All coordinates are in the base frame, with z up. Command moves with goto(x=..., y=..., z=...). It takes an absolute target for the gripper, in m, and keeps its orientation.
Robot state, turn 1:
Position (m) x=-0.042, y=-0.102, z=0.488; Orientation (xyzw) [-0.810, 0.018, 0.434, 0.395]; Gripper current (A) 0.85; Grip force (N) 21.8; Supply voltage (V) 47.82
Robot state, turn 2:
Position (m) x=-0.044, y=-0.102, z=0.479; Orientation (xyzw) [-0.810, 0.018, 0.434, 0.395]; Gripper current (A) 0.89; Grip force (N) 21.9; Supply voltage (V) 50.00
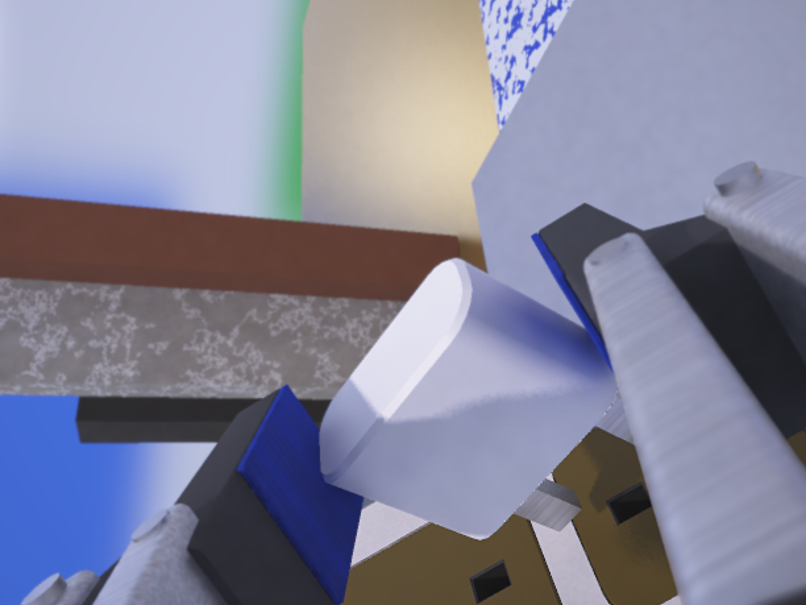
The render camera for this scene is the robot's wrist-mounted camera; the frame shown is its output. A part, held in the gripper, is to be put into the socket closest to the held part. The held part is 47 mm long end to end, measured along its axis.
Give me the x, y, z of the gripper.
x=-0.044, y=-0.102, z=0.479

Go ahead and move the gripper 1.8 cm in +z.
goto(x=-0.044, y=-0.102, z=0.497)

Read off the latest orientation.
[-0.810, 0.018, 0.434, 0.395]
